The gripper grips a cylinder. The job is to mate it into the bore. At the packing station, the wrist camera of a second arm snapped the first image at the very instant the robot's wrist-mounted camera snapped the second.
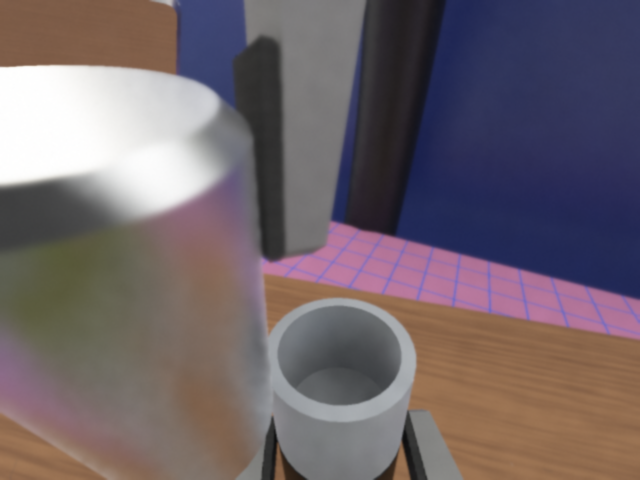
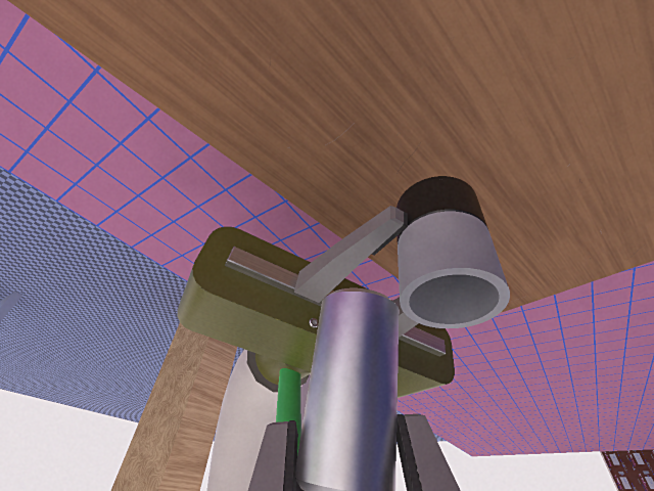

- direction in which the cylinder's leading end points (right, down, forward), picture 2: [0.13, -0.84, 0.52]

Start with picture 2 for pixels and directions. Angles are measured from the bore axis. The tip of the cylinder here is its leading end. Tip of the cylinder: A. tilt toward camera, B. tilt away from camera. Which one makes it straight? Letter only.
B

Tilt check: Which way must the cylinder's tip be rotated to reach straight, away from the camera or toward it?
The tip must be rotated 11° away from the camera.

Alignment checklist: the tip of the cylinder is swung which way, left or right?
right

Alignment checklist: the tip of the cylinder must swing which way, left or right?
left
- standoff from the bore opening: 3 mm
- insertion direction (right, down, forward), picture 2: [0.12, -0.72, 0.68]
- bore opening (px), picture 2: [452, 301]
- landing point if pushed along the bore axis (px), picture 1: [204, 423]
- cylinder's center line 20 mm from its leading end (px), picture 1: [169, 353]
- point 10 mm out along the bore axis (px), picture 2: [457, 329]
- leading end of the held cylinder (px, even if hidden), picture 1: [200, 414]
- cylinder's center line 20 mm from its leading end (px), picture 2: [354, 365]
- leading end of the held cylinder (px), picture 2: [360, 302]
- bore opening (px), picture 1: [339, 346]
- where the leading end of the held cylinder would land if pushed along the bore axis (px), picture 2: [360, 294]
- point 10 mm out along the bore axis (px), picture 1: [339, 313]

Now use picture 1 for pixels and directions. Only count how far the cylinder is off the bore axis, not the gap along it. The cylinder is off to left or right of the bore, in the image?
Left

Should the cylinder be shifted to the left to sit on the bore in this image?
No
